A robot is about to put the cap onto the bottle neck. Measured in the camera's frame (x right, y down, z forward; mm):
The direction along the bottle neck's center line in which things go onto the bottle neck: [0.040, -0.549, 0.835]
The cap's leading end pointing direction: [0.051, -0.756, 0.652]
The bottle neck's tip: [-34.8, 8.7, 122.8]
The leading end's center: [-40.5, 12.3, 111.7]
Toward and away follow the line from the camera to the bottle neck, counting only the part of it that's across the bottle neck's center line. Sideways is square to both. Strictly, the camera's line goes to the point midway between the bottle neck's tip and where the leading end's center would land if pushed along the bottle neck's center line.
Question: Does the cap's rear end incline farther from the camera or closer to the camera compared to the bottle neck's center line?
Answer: Farther

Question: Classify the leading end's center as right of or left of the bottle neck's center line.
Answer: Left

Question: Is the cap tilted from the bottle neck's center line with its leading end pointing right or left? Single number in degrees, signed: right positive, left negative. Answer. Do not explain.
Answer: -7
